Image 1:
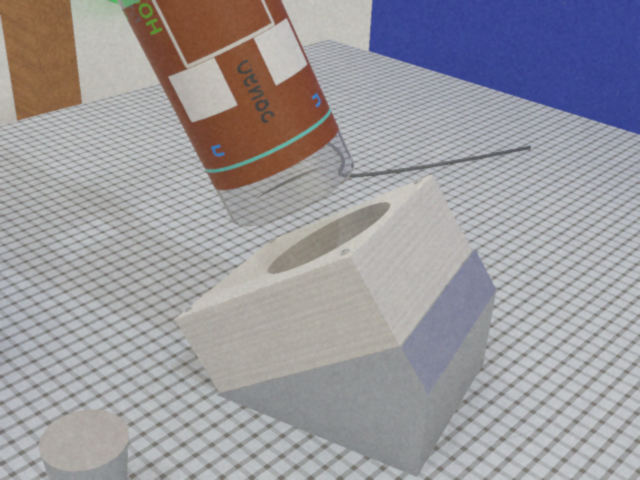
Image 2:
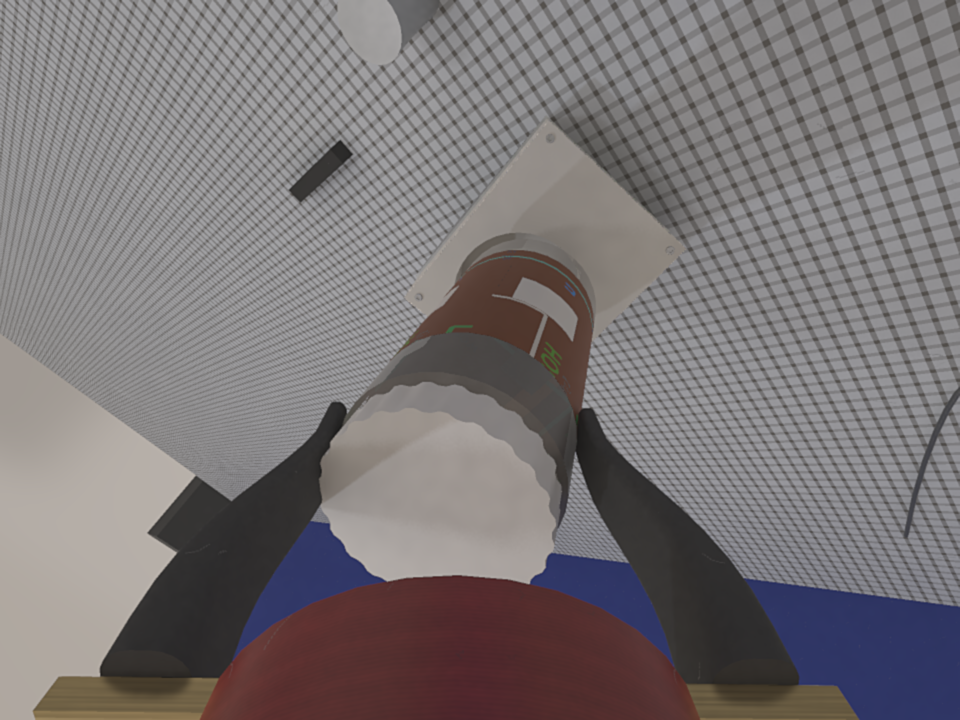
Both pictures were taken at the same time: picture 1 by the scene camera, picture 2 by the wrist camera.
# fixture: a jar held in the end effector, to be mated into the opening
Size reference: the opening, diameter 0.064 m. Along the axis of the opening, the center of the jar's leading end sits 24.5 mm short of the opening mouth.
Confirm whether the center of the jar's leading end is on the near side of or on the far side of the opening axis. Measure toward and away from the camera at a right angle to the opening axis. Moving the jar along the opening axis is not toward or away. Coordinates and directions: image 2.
Near side
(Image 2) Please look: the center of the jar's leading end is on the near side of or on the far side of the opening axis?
Near side
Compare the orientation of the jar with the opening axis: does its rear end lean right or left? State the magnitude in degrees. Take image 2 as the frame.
Left, 8.9°
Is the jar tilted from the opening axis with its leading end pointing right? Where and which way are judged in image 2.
Yes
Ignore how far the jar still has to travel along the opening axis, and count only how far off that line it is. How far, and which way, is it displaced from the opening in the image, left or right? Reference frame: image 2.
4.7 mm right
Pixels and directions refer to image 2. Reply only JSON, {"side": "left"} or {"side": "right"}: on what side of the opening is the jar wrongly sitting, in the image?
{"side": "right"}
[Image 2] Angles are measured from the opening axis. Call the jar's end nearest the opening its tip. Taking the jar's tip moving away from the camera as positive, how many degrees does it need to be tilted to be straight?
3.1°
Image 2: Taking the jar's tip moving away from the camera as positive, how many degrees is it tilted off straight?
-3.1°
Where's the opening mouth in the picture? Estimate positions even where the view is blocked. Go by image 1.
(328, 237)
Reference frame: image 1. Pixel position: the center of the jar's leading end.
(294, 193)
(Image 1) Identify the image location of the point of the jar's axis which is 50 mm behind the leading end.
(245, 94)
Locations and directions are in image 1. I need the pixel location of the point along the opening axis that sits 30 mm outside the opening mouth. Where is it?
(296, 179)
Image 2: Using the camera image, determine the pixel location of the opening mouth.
(517, 297)
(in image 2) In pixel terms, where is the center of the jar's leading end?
(526, 305)
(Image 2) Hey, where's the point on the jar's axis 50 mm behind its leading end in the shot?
(505, 352)
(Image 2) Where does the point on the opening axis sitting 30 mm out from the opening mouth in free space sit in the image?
(516, 317)
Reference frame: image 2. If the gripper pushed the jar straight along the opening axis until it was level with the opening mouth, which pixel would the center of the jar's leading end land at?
(526, 290)
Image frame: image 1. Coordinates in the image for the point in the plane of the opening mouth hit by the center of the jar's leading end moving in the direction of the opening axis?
(319, 239)
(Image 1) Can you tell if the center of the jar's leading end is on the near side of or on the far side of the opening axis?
Far side
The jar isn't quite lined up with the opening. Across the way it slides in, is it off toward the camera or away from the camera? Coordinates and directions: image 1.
away
